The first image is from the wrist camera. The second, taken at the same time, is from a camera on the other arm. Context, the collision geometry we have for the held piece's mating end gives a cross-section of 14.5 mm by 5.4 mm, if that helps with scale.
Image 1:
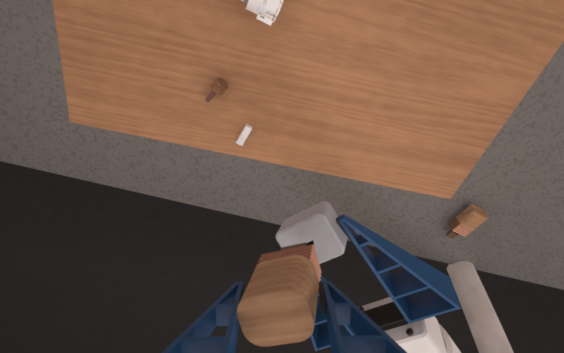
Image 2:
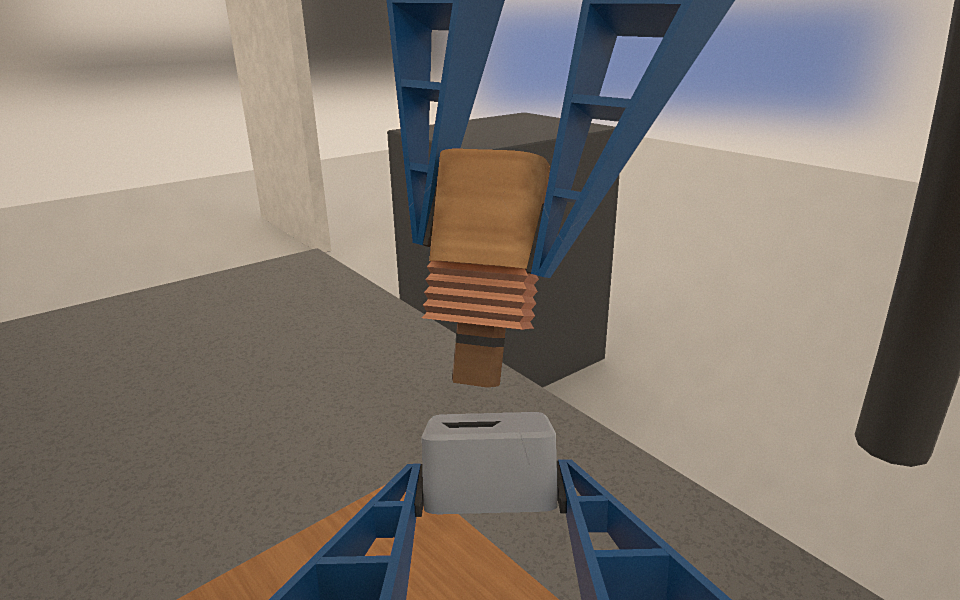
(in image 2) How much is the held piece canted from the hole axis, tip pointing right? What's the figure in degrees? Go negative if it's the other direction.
-7

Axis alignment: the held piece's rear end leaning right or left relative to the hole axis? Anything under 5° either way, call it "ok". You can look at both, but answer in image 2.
Right

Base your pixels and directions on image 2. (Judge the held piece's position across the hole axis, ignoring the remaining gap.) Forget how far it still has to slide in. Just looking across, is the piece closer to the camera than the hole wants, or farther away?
farther away

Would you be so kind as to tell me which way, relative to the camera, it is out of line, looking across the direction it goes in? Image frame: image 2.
Away from the camera

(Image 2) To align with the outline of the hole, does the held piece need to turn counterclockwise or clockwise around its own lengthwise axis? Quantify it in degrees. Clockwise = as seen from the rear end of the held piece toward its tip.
15° counterclockwise

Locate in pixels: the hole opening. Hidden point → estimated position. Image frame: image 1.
(304, 250)

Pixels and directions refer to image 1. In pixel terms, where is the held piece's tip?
(295, 248)

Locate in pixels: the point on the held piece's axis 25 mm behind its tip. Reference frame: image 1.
(288, 271)

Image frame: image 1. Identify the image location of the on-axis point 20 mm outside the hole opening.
(296, 268)

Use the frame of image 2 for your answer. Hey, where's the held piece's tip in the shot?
(472, 384)

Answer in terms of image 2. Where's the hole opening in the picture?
(471, 424)

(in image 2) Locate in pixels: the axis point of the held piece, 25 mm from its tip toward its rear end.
(481, 296)

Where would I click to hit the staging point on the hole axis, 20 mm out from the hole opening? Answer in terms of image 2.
(469, 351)

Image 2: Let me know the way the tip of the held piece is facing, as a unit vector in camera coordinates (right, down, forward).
[-0.10, 0.99, 0.00]

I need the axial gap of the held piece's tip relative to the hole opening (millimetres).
10

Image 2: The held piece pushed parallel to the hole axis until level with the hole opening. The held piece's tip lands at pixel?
(473, 419)

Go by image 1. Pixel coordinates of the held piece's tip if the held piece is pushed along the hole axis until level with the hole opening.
(299, 240)

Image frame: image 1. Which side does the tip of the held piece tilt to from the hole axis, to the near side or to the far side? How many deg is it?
6° to the far side

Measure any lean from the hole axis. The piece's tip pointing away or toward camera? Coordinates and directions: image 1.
away

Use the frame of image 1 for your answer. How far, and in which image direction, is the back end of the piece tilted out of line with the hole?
4° to the right

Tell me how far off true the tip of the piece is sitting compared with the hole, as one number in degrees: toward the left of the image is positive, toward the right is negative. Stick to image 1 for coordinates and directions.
4°
